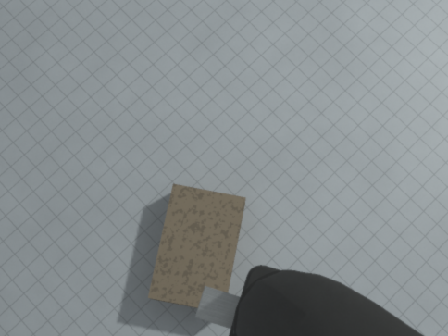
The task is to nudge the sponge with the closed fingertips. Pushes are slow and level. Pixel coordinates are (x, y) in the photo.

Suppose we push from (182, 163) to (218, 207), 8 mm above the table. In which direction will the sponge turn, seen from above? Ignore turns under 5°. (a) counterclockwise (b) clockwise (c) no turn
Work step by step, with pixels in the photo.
In the photo, it goes mostly down.
The center of mass is at (198, 248).
The push's line passes right of the center of mass.
Pushing down, right of the center of mass, turns it clockwise.
Answer: b
